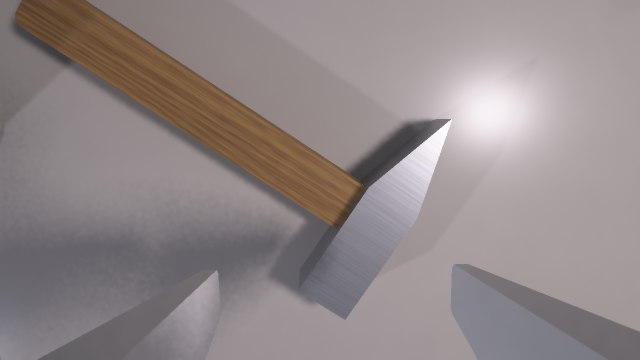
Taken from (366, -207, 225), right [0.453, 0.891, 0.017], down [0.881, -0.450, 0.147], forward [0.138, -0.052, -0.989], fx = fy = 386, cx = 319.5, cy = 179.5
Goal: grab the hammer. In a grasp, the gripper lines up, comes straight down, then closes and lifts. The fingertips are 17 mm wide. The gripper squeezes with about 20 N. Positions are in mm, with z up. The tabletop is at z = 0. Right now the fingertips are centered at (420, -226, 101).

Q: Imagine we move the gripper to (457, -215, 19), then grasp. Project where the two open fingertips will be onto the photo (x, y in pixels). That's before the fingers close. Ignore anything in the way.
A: (304, 277) and (445, 273)

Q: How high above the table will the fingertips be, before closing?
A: 19 mm

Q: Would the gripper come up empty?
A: Yes

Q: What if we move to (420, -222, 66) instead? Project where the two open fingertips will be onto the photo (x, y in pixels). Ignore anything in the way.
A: (248, 253) and (432, 249)
